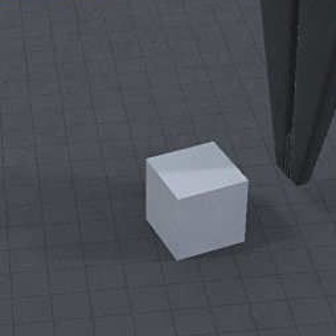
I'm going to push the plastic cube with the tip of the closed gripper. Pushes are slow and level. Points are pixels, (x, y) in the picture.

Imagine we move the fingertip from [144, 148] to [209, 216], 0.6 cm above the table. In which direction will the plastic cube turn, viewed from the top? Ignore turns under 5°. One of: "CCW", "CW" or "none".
CW
